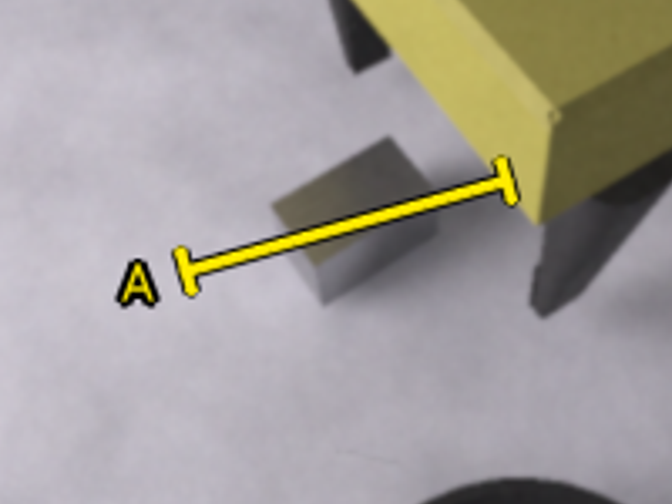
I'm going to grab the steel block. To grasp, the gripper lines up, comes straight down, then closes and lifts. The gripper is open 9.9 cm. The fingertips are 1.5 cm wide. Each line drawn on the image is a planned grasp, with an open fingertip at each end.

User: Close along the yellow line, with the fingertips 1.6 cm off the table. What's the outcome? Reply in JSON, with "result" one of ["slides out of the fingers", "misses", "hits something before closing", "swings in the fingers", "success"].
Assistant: {"result": "success"}
